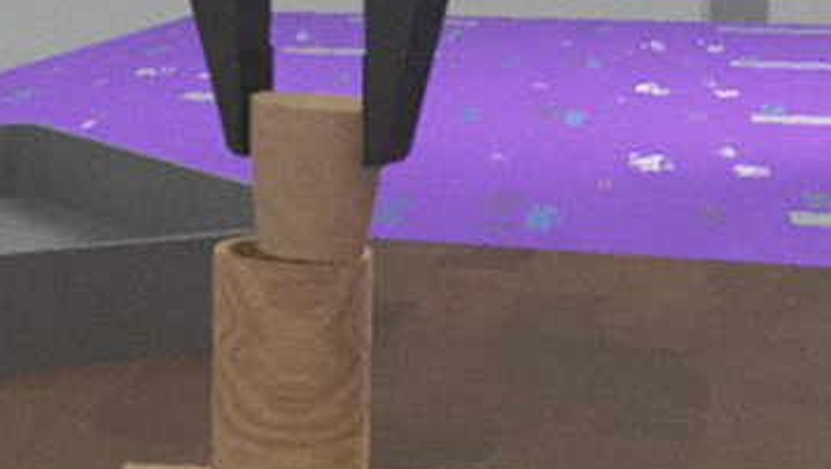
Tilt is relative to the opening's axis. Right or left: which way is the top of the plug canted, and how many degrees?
Right, 3 degrees
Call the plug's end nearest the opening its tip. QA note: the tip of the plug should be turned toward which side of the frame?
Right
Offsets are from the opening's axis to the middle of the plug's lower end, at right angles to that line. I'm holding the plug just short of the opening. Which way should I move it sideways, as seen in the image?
Left.
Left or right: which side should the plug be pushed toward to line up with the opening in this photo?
left
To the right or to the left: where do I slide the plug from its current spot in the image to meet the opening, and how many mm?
To the left, 3 mm
